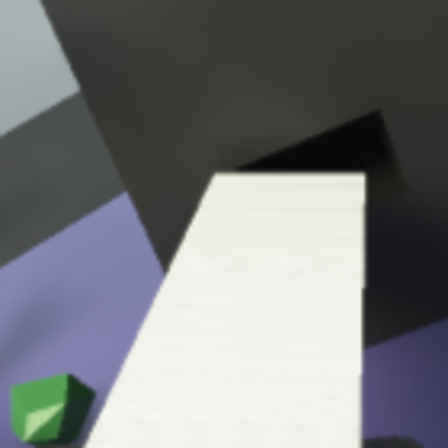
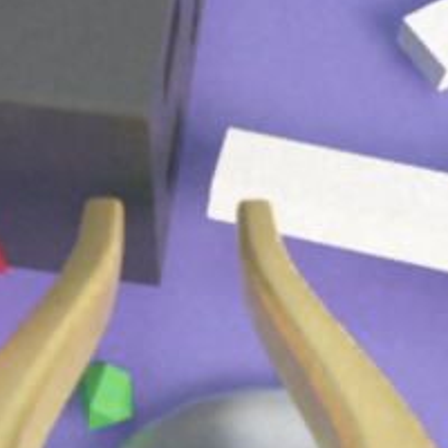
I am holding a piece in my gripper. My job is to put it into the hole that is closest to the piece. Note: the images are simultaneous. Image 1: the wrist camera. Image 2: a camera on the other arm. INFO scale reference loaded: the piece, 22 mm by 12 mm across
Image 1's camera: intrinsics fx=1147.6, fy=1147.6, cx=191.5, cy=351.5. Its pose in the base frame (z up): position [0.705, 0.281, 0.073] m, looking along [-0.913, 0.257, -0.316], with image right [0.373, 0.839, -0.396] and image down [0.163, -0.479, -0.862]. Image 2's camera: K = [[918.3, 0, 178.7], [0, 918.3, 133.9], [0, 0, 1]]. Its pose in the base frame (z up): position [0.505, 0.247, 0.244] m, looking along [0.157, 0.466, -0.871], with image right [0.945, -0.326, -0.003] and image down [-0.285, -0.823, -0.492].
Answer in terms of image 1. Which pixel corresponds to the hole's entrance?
(322, 180)
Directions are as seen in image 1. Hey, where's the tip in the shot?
(289, 213)
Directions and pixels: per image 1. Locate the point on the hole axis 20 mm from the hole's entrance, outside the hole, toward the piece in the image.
(330, 211)
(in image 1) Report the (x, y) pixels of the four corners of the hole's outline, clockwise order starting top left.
(234, 168), (379, 108), (410, 191), (268, 248)
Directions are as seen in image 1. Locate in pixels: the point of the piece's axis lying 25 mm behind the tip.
(276, 268)
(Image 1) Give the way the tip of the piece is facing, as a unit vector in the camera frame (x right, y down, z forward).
[0.14, -0.40, 0.91]
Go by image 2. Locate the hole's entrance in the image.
(173, 145)
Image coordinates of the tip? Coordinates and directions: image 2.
(218, 171)
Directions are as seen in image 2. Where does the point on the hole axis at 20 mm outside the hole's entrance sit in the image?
(249, 155)
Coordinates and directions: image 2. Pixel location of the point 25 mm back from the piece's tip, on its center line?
(313, 192)
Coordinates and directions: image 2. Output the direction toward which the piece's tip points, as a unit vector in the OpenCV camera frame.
[-0.97, -0.21, 0.12]
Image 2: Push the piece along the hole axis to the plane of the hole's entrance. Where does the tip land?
(170, 165)
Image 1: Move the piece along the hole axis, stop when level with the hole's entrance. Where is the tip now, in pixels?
(286, 193)
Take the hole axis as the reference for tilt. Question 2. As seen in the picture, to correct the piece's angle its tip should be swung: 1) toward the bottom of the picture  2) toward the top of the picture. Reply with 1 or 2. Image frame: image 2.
1
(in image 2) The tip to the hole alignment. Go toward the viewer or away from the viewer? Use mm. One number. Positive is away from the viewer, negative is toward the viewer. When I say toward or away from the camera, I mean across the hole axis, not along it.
+3.0
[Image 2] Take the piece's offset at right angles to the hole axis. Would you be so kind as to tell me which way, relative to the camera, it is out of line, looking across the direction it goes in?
Toward the camera
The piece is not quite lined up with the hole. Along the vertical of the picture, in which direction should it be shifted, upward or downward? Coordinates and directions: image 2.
Upward
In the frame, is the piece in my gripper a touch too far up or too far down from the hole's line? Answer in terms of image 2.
down
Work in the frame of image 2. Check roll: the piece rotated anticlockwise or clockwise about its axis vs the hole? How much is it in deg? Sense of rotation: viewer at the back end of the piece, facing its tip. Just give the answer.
21° clockwise
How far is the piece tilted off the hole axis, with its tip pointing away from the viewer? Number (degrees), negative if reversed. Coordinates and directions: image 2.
+3
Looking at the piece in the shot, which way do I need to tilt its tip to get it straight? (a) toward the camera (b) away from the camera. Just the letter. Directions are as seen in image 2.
a
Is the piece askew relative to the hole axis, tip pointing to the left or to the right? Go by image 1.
right
